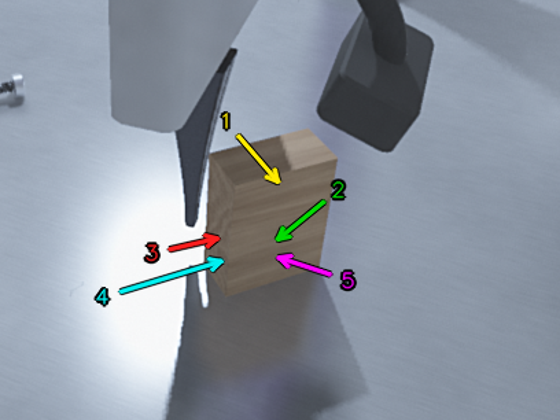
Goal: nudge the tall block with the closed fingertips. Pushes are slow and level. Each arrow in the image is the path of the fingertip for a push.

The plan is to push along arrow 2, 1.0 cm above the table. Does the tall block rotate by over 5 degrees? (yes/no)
no

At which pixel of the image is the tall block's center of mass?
(266, 212)

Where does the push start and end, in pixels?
From (323, 202) to (278, 239)
